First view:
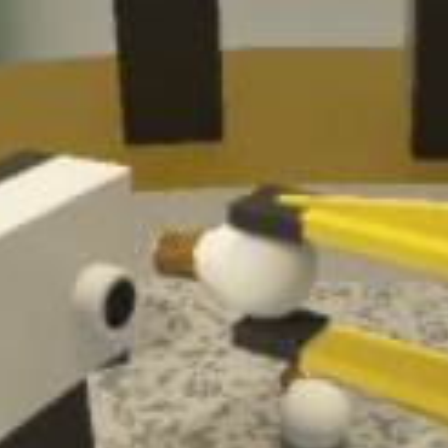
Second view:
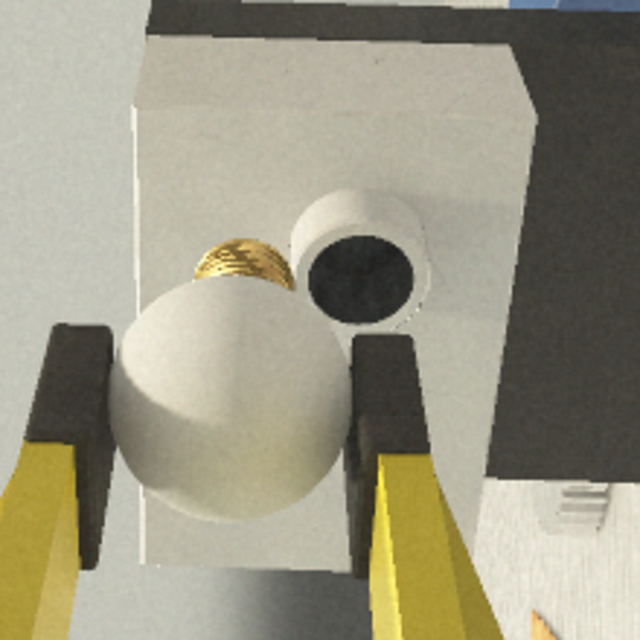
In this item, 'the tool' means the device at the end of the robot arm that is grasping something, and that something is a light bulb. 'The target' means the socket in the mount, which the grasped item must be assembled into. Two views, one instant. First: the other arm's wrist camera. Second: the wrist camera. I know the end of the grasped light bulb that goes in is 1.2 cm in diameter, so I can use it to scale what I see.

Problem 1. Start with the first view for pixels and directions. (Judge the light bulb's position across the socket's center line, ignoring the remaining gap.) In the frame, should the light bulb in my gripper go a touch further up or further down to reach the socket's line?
down
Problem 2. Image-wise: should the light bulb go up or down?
Down
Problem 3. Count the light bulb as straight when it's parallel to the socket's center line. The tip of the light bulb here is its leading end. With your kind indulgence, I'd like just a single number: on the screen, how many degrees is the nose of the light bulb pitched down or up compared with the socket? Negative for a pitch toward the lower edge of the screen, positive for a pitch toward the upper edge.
-5.5°
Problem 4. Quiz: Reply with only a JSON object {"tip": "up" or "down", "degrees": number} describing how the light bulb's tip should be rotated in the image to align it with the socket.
{"tip": "up", "degrees": 5.5}
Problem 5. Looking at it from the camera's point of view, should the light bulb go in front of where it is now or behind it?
behind
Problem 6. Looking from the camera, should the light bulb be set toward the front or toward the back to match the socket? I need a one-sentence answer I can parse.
It should be set toward the back.
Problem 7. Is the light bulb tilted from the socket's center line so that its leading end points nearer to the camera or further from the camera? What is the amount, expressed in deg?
Nearer, 4.9 deg
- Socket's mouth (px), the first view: (119, 304)
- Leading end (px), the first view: (162, 251)
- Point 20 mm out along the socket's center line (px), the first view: (187, 322)
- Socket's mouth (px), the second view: (360, 281)
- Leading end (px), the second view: (244, 282)
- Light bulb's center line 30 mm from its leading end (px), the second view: (227, 416)
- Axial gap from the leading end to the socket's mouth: 10.0 mm
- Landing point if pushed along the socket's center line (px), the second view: (246, 239)
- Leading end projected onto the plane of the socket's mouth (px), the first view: (129, 243)
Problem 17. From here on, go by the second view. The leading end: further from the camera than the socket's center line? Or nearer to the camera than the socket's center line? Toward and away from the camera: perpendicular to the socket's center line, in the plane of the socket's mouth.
Nearer
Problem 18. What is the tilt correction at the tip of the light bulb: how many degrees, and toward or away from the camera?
7.1° toward the camera
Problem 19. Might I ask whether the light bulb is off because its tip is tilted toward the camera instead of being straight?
No
